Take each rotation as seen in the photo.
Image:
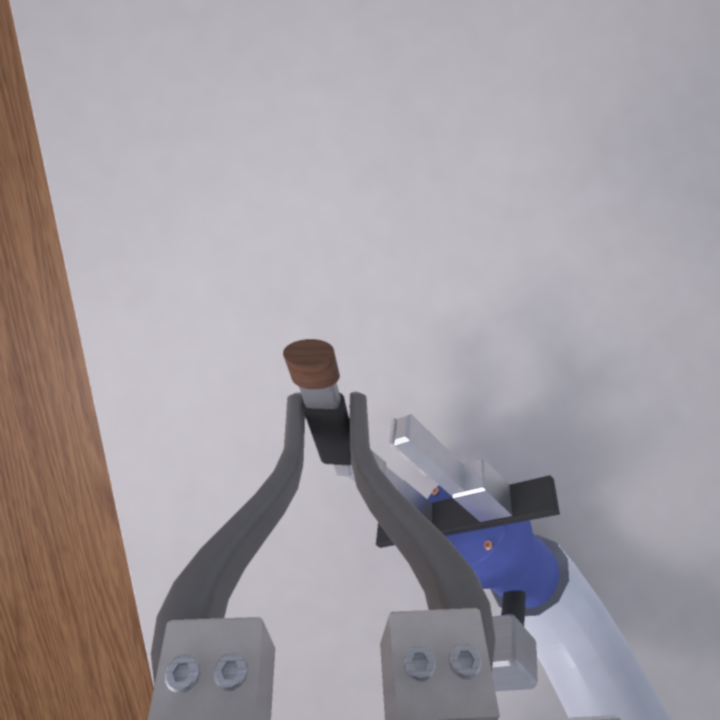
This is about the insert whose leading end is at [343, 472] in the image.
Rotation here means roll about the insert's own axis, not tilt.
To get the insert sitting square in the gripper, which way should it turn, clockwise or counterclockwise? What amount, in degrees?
10 degrees counterclockwise

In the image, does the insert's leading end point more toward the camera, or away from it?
away
